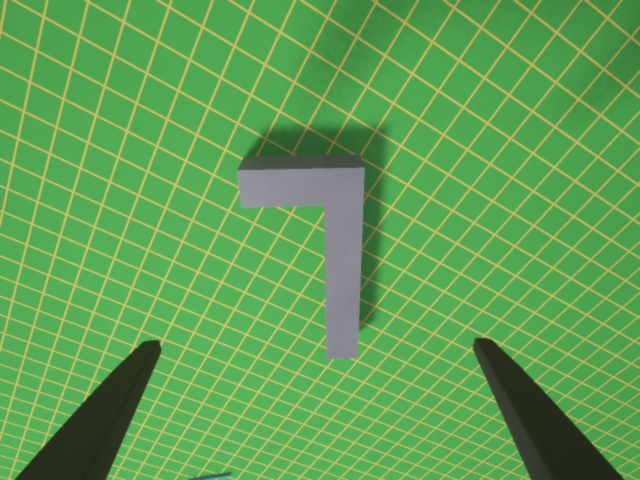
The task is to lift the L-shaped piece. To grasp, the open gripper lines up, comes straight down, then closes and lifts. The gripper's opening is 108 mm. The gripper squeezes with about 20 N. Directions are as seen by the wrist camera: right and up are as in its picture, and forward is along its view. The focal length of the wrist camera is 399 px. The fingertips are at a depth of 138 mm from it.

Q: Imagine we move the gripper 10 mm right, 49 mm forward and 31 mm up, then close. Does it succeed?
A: No.

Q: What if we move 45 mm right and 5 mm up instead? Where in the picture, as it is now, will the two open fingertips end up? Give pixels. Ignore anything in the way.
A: (291, 329) and (603, 327)

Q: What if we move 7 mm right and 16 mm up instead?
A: (180, 298) and (493, 295)

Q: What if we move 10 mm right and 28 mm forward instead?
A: (212, 327) and (471, 325)
